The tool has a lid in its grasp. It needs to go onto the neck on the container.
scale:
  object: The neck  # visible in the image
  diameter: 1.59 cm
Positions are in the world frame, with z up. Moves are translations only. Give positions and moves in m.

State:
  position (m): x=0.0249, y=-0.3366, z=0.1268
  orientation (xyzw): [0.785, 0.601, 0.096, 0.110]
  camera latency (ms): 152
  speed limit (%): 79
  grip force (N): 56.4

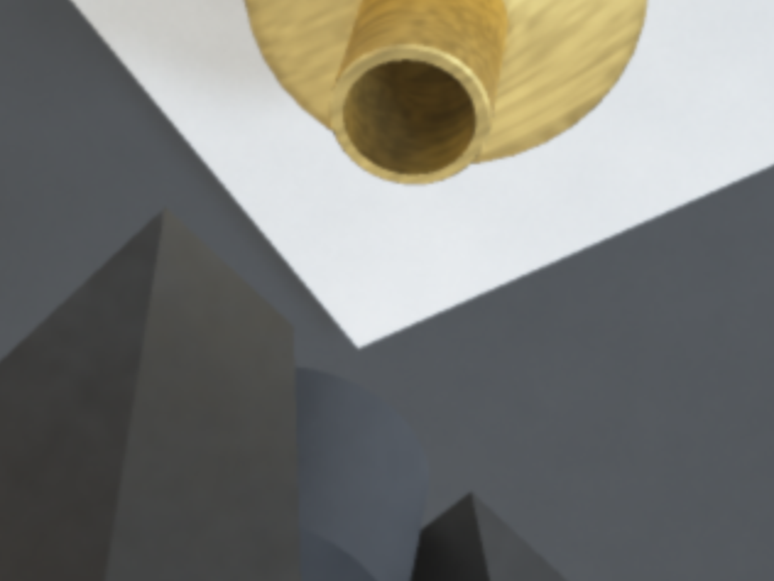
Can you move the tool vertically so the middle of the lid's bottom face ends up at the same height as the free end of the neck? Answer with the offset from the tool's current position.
x=0.0000, y=0.0000, z=-0.0451
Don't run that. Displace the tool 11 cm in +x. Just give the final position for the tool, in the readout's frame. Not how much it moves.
x=0.1349, y=-0.3366, z=0.1268
